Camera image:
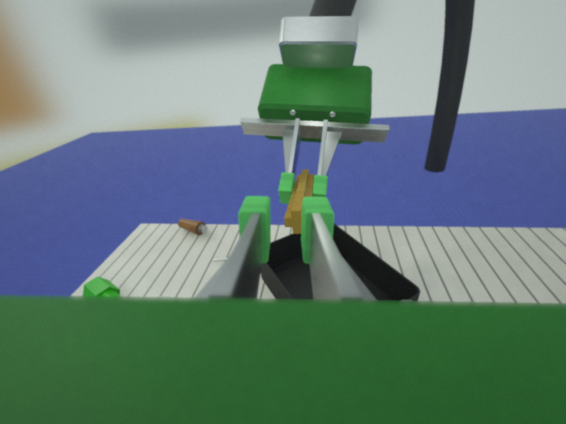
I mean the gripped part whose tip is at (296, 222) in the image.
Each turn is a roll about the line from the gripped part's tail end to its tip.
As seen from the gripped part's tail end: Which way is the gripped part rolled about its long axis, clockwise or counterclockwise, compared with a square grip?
Clockwise
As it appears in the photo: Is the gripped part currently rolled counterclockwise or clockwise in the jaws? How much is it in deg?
Counterclockwise, 8°
